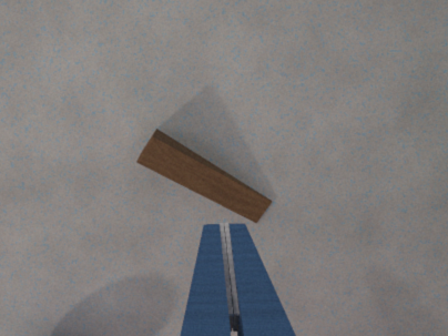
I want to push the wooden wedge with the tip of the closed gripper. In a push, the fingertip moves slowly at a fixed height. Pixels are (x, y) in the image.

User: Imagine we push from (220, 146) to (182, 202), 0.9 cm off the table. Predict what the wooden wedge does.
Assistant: It slides, and turns clockwise by about 55° (seen from above).
